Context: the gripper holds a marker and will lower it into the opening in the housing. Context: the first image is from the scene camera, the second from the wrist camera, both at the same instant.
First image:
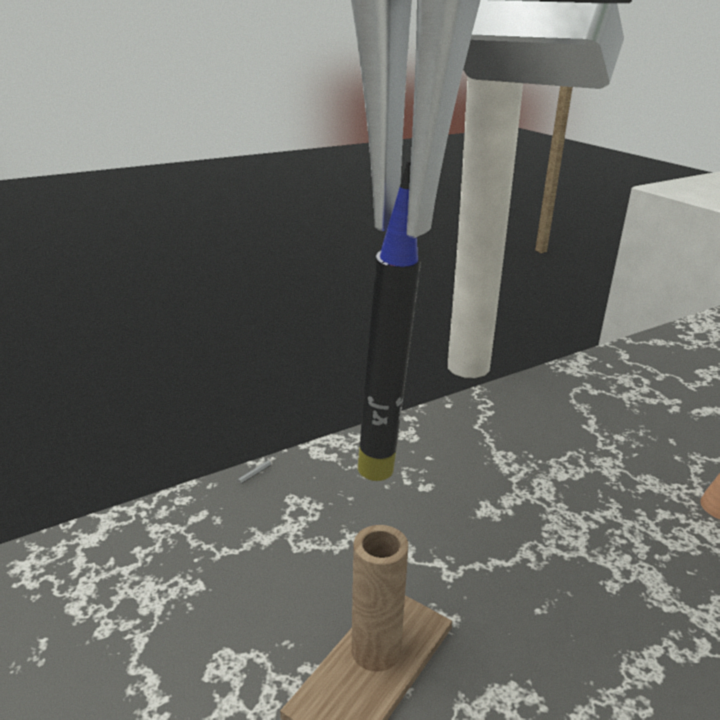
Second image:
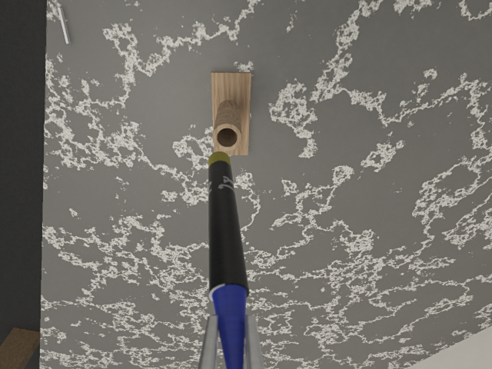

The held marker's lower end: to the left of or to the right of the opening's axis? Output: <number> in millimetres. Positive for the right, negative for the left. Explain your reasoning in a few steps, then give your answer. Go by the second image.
Leading end at (219, 160), opening at (227, 137)
Gap along the axis ≈ 42.6 mm
Pushed straight in, it lands at (221, 138)
Its miss has a component of 5.4 px to the left
Scale that way ≈ 1.1 px/mm
Offset = 5.4 / 1.1 = 4.9 mm
=> -4.9
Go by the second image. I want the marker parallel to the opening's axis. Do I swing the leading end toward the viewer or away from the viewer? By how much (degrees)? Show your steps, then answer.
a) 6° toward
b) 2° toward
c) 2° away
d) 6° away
If it were straight, the marker would be seen about 29° from end-on
It's seen about 31° from end-on
Its rear end leans 31 - 29 = 2° away from the viewer, so its leading end points toward the viewer
=> c
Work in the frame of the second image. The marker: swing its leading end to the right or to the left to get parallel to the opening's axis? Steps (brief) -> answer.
Leading end at (219, 160)
50 mm back along its center line: (222, 203)
If it were straight, that would be at (214, 200)
The difference has a component of 8.0 px to the right
At about 1.67 px/mm, that's 8.0 / 1.67 = 4.8 mm
Its rear end leans asin(4.8 / 50) = 6° that way, so its leading end points to the left
=> right
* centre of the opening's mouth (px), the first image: (381, 543)
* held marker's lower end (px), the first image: (375, 469)
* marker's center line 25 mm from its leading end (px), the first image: (380, 428)
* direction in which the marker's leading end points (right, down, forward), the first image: [-0.07, 0.83, 0.55]
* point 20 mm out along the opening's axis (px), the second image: (226, 147)
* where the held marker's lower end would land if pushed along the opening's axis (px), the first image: (372, 539)
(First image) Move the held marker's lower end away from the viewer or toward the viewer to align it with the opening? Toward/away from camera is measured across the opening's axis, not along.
toward
